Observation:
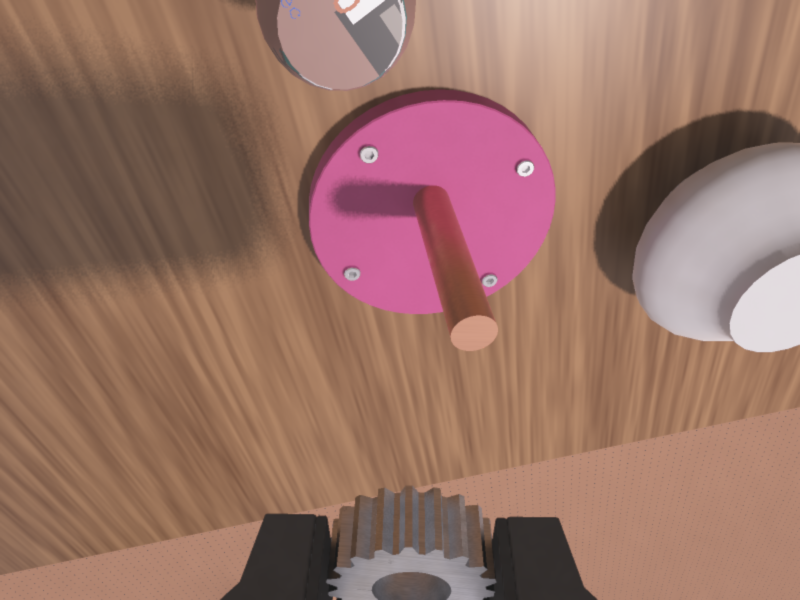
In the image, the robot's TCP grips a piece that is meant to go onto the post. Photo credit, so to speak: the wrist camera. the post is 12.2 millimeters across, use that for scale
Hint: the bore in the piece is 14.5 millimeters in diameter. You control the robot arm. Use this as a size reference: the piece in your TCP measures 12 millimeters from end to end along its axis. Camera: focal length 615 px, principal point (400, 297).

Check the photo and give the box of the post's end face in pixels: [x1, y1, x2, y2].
[450, 315, 497, 350]
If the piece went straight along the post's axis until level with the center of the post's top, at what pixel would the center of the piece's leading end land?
(384, 358)
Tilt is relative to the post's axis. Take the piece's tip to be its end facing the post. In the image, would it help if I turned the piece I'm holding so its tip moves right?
No
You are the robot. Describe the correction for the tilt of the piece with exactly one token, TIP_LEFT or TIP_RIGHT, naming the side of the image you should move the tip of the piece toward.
TIP_LEFT
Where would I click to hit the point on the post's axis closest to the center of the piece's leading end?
(528, 500)
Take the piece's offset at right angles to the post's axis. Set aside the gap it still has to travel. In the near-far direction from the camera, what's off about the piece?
It's too far from the camera.
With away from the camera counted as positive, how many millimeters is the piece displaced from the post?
1.3 mm
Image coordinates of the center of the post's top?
(474, 333)
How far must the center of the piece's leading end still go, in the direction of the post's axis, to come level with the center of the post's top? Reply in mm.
47.2 mm
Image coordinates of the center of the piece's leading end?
(411, 530)
